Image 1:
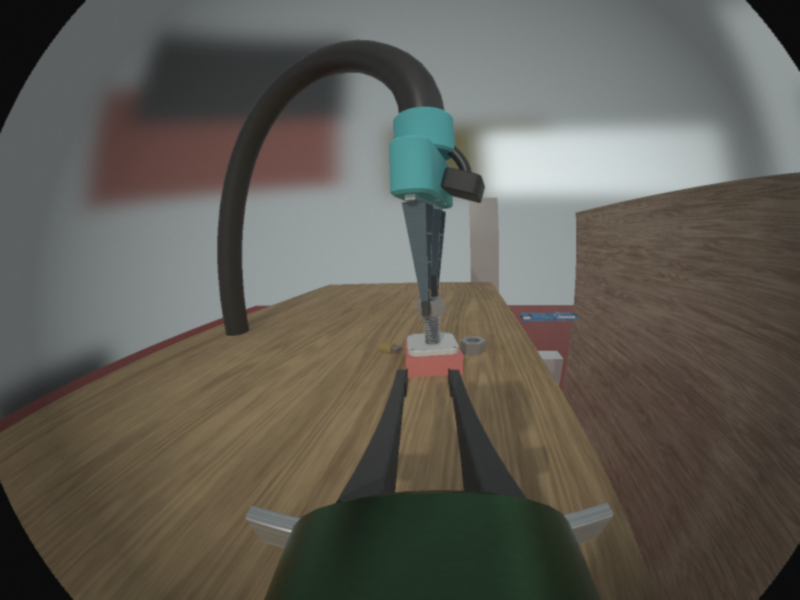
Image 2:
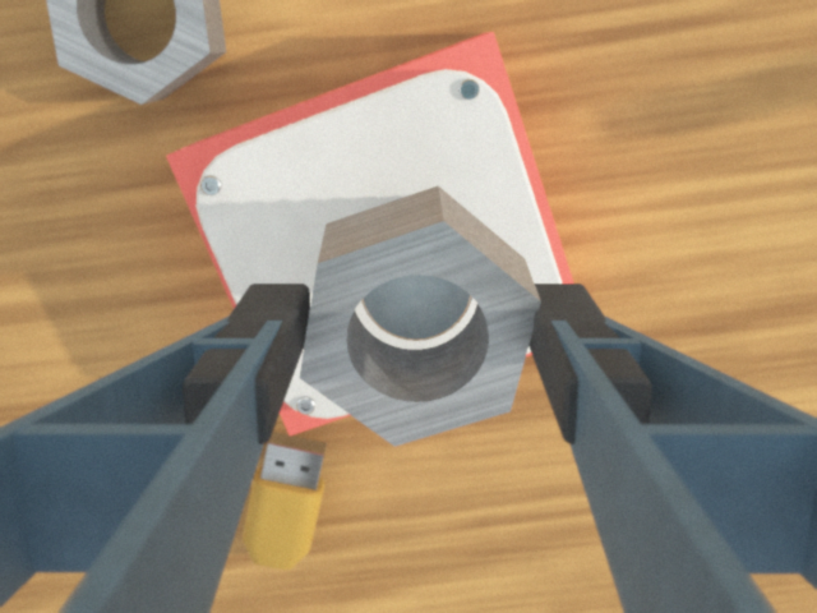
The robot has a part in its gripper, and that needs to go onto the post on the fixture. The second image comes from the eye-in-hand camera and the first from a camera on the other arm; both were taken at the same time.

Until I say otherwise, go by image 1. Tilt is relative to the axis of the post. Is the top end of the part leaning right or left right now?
Left
